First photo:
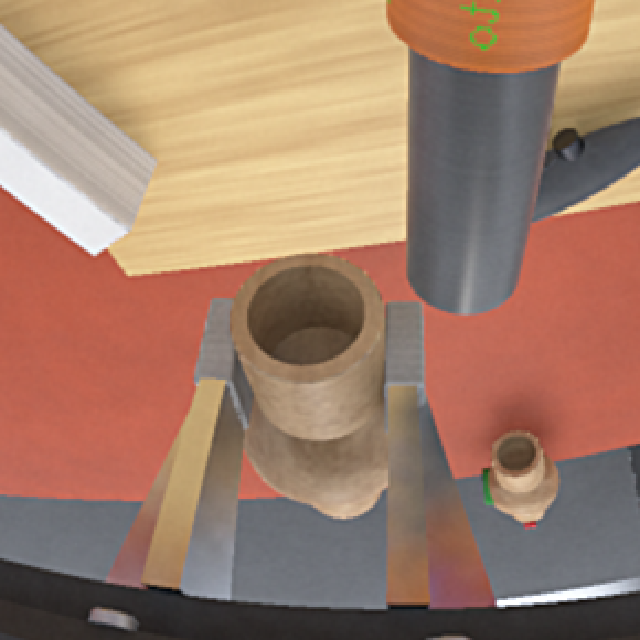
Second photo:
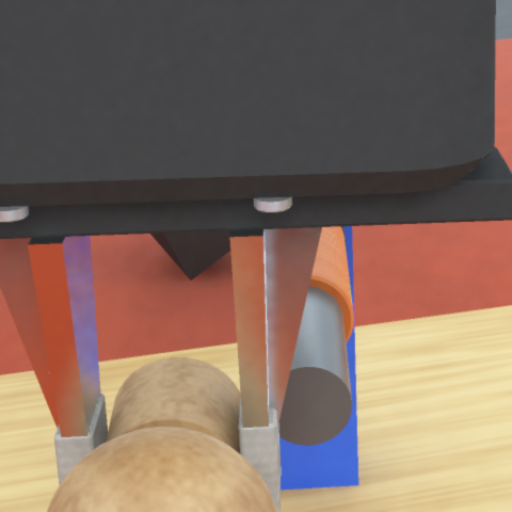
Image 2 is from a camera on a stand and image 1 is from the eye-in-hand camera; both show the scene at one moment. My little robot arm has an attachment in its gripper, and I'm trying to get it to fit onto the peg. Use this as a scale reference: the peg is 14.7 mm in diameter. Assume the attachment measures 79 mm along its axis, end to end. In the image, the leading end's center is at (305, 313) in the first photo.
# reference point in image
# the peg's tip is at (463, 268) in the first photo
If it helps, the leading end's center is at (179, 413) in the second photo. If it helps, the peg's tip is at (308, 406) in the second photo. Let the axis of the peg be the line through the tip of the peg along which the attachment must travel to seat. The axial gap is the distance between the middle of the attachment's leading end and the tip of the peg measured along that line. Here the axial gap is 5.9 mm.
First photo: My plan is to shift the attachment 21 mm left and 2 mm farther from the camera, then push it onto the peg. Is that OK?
Not yet. That move goes the wrong way. Tilt the attachment's tail end 2.9 deg closer to the camera, pivoting on its leading end. Move the attachment 21 mm right and 2 mm farther from the camera. Then slide it straight on.
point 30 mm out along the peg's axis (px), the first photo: (449, 382)
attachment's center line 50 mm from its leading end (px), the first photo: (335, 447)
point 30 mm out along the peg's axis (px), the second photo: (311, 500)
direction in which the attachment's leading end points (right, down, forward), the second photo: [-0.12, -0.40, 0.91]
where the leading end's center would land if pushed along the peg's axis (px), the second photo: (182, 397)
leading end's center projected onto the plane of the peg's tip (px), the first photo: (300, 286)
